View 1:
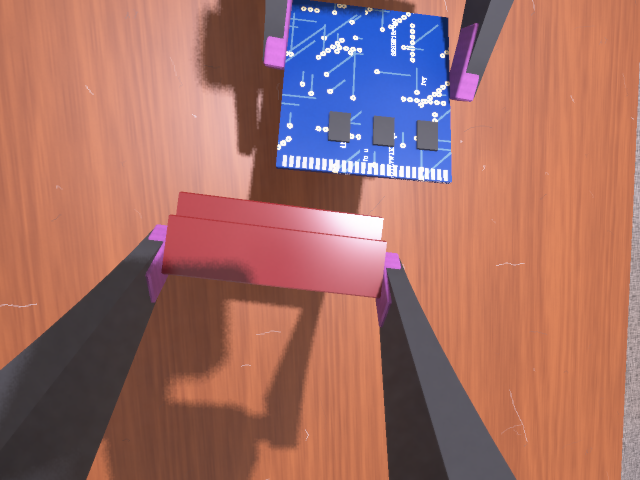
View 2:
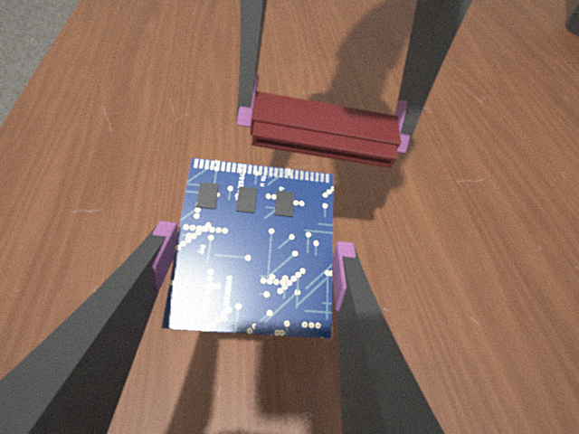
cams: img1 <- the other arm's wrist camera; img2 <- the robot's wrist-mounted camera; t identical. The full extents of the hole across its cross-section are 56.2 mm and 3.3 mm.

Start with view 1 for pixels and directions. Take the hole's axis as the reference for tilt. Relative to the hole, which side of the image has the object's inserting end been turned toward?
Right
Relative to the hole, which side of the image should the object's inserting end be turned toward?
Left
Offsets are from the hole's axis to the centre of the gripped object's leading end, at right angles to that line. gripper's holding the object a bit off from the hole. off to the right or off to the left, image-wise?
to the right
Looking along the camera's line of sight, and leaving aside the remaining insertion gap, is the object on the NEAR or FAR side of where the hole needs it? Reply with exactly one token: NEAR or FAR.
FAR
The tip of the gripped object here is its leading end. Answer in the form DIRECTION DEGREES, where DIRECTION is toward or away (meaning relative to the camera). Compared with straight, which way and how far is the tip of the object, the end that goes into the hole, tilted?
toward 11.0
